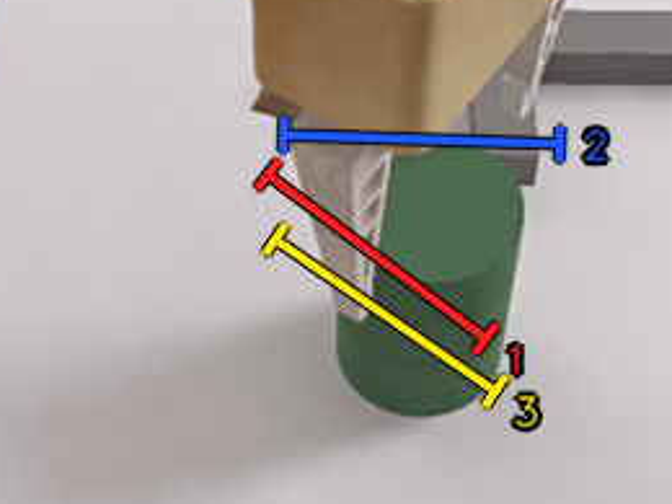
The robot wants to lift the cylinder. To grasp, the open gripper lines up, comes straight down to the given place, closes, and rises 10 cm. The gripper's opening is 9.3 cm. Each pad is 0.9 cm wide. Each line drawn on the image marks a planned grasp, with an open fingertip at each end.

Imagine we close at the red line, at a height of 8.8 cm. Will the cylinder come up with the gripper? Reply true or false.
false
